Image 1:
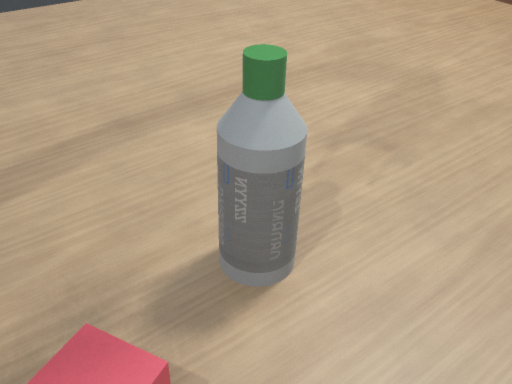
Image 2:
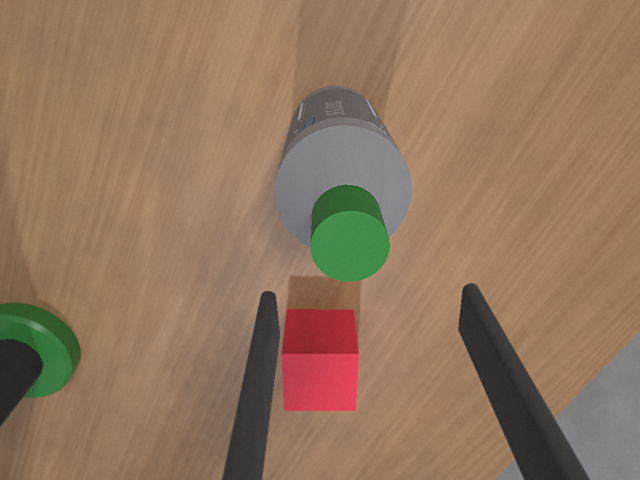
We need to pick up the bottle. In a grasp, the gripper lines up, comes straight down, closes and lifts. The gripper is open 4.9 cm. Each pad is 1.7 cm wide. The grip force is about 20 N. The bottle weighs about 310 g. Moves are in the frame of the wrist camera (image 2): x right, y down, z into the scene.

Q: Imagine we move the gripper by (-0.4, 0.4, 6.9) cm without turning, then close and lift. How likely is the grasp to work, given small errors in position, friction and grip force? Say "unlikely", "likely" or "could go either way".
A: unlikely

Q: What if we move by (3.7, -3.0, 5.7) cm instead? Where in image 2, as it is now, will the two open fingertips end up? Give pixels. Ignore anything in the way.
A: (385, 214) and (510, 209)

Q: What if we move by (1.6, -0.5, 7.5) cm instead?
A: (329, 275) and (442, 271)

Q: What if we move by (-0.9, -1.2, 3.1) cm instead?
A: (260, 263) and (405, 257)

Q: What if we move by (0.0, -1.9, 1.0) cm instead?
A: (281, 242) and (448, 236)

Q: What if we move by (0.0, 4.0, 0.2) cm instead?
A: (279, 455) and (456, 449)
